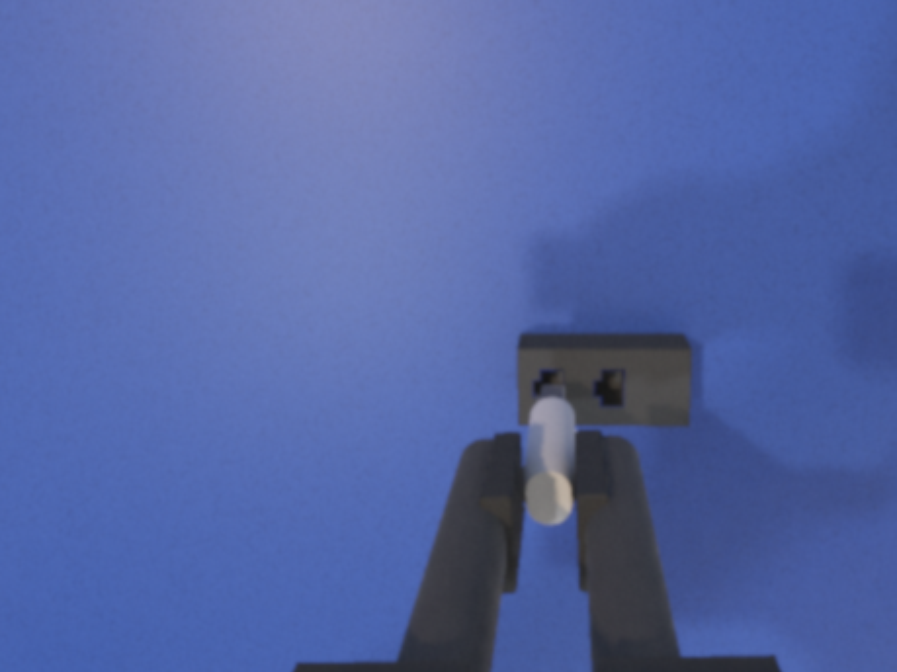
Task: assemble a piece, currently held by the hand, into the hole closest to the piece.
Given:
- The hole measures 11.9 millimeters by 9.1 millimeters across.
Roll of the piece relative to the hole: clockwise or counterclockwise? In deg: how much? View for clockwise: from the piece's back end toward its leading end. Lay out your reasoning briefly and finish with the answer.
Across its leading end, its midline runs from x=539, y=403 to x=568, y=402
Matched to the hole, that would run from x=539, y=402 to x=568, y=403
So it's rolled about 2° counterclockwise
=> counterclockwise, 2 degrees
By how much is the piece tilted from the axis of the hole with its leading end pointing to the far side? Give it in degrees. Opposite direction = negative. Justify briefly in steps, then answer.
If it were straight, the piece would be seen about 22° from end-on
It's seen about 22° from end-on
Its back end leans 22 - 22 = 0°
=> 0
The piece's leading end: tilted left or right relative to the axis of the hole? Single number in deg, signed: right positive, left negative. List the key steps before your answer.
Leading end at x=553, y=403
50 mm back along its center line: x=549, y=484
If it were straight, that would be at x=550, y=485
The difference has a component of 0.7 px left
At about 4.29 px/mm, that's 0.7 / 4.29 = 0.2 mm
Its back end leans asin(0.2 / 50) = 0° that way
=> 0
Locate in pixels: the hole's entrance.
x=551, y=388
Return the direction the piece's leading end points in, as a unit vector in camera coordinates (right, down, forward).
[0.03, -0.19, 0.98]
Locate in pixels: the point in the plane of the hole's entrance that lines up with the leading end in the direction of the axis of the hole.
x=554, y=388
